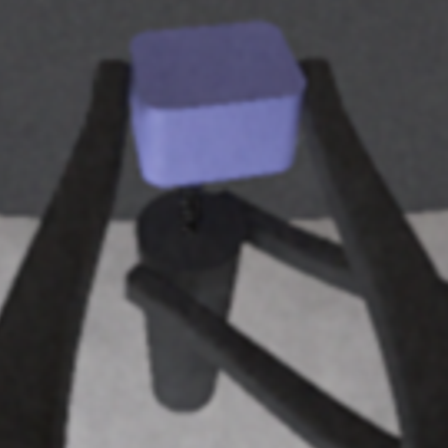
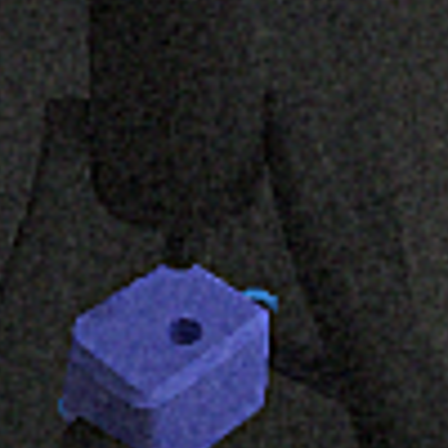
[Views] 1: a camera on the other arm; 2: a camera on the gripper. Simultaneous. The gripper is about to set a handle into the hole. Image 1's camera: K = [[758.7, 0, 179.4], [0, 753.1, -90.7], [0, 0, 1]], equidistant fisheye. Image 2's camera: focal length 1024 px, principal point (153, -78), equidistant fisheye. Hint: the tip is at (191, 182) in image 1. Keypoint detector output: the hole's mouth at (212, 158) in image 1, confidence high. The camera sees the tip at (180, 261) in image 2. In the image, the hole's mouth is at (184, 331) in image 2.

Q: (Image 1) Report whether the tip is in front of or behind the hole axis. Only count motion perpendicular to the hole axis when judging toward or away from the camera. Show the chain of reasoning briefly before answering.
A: Image 1: tip at (191, 182), hole at (212, 158)
Image 2: tip at (180, 261), hole at (184, 331)
Let g be the gap along the axis, d the offset away from image 1's camera, and s the offset to the right in image 1
s ≈ -4.4 mm
In image 1 it looks 6.2 mm out along the axis: 0.7 g - 0.72 d - 0.01 s = 6.2
In image 2 it looks 12.6 mm out along the axis: 0.71 g + 0.38 d - 0.6 s = 12.6
Solving: g = 12.2 mm, d = 3.3 mm
So: Behind

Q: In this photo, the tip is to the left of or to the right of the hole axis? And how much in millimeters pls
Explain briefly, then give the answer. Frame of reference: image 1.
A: Tip at (191, 182), hole at (212, 158)
Gap along the axis ≈ 12.3 mm
Pushed straight in, it lands at (193, 147)
Its miss has a component of 19.3 px to the left
Scale that way ≈ 4.38 px/mm
Offset = 19.3 / 4.38 = 4.4 mm
So: 4.4 mm left
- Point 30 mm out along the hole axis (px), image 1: (206, 238)
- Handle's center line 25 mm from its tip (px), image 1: (189, 243)
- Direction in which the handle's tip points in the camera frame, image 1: [0.01, -0.89, -0.46]
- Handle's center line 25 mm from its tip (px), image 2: (177, 146)
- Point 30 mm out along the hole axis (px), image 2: (183, 202)
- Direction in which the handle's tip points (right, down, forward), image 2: [0.04, 0.93, 0.38]
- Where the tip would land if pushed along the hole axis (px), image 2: (181, 310)
